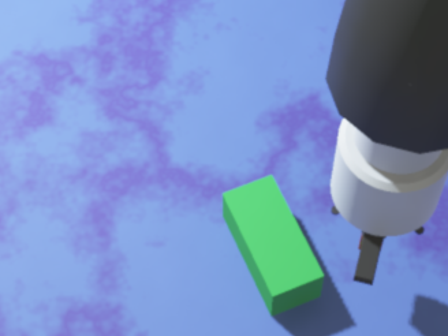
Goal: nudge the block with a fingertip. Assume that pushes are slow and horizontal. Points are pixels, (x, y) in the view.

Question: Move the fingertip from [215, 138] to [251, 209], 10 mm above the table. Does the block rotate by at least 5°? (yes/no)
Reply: no
